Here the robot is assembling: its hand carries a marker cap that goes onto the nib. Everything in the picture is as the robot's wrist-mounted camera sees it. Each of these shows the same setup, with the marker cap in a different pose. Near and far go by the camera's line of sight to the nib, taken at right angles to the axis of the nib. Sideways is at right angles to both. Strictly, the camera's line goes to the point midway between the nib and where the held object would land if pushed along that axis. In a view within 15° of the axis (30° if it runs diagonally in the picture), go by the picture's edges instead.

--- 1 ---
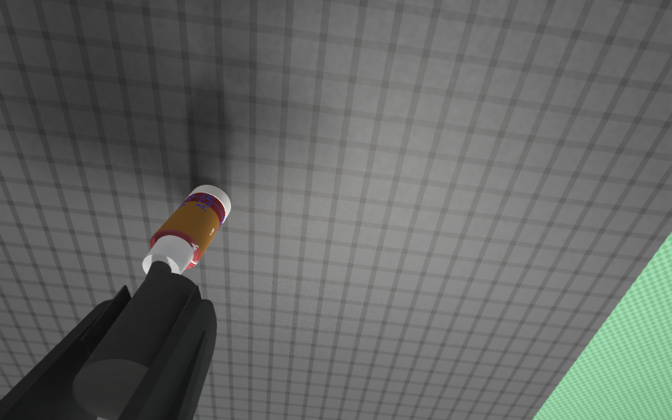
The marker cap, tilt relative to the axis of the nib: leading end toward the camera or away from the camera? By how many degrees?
away, 11°
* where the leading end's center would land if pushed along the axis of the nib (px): x=179, y=283
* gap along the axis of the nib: 6 mm

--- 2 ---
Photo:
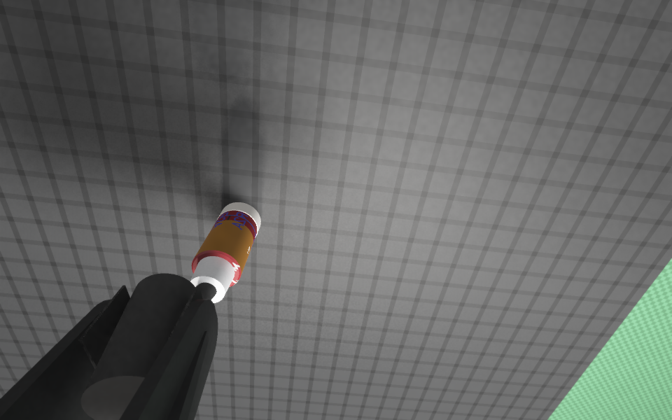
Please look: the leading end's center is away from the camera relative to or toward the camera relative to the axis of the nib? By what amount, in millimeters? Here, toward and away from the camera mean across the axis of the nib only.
toward, 3 mm
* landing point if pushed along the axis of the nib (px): x=174, y=285
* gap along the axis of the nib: 4 mm

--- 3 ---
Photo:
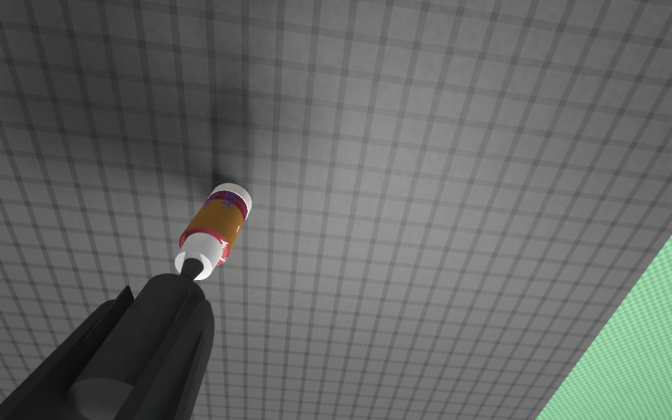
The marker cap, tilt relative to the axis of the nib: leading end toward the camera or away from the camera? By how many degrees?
0°
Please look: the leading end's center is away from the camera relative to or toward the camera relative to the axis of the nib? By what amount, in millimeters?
0 mm
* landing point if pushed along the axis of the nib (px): x=185, y=279
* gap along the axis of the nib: 7 mm

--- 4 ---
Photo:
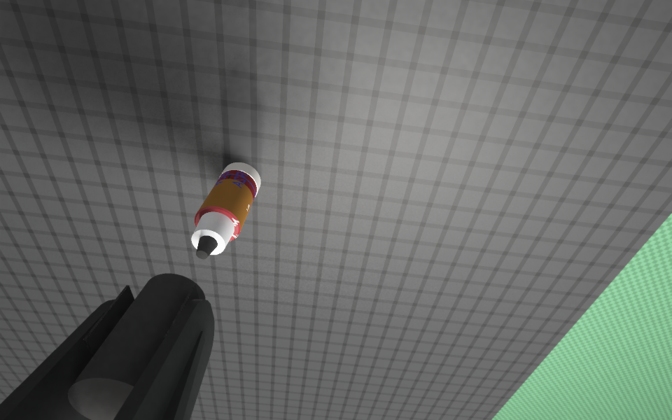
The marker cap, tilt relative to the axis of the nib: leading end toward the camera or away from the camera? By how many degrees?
away, 6°
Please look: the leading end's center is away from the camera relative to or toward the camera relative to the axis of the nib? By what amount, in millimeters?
toward, 2 mm
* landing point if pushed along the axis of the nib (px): x=200, y=250
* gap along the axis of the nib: 19 mm

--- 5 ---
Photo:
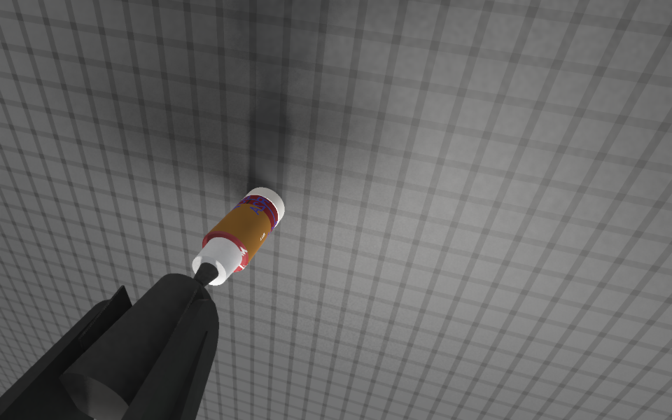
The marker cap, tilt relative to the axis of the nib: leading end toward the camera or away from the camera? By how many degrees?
0°
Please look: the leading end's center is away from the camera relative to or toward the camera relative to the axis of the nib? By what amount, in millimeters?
0 mm
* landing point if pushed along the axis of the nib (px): x=197, y=283
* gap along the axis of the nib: 6 mm

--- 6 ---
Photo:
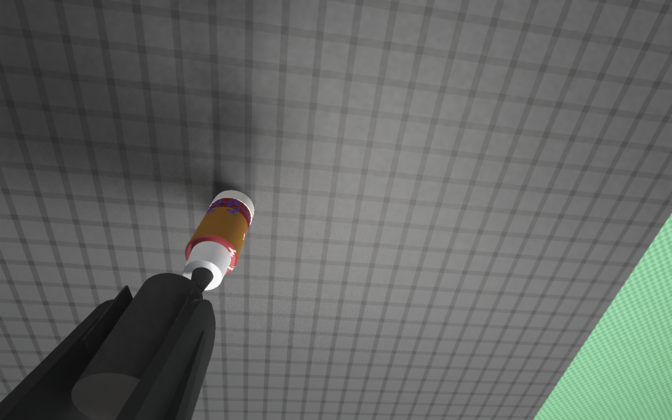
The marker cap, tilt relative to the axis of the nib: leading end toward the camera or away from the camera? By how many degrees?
away, 1°
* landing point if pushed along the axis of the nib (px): x=175, y=290
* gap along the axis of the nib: 2 mm

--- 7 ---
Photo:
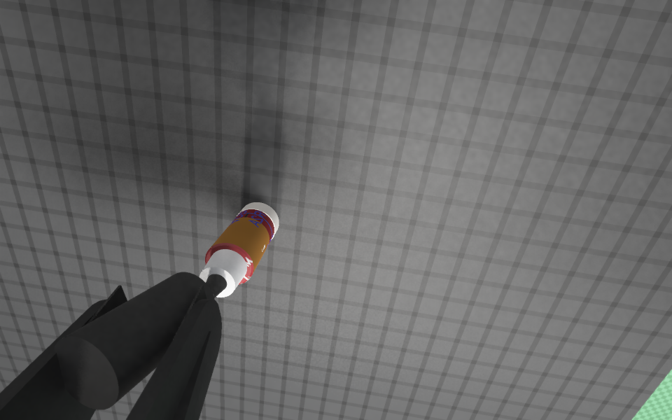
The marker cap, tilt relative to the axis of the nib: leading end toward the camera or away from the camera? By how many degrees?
away, 1°
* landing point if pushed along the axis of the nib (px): x=197, y=289
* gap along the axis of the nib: 4 mm

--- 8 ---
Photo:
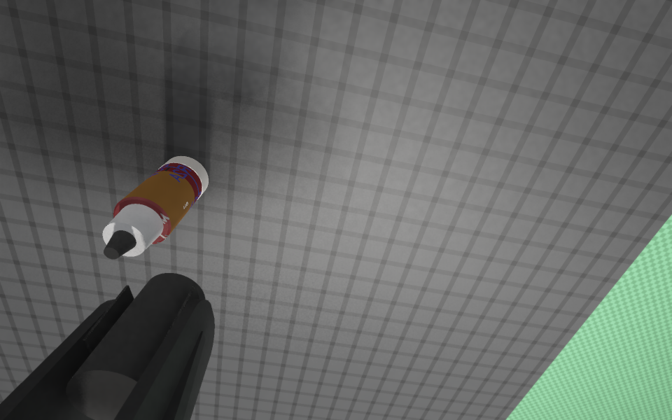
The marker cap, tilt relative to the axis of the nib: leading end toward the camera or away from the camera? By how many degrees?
away, 3°
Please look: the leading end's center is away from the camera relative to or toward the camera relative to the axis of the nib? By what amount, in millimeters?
away, 2 mm
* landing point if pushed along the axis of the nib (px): x=176, y=294
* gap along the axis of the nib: 1 mm
